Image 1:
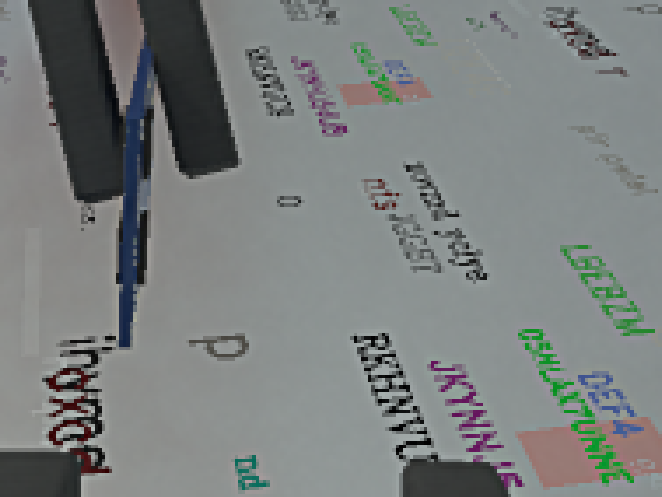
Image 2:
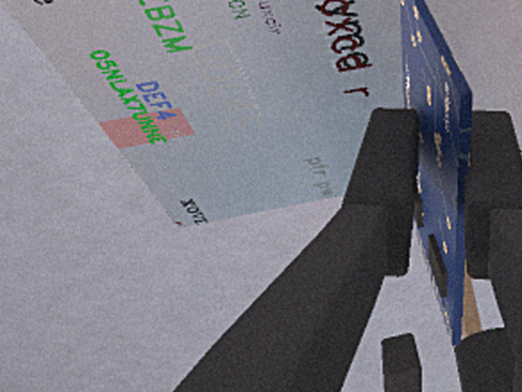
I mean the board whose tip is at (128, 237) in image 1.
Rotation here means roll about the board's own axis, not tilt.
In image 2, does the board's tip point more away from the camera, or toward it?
away
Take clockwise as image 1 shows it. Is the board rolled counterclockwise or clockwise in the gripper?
clockwise
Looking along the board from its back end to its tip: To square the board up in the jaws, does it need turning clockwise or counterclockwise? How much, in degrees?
clockwise, 18.6 deg
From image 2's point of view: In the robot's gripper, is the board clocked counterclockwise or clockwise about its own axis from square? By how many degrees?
counterclockwise, 18.6 deg
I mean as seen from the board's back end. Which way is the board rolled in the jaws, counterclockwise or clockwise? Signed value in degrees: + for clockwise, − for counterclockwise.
-18.6
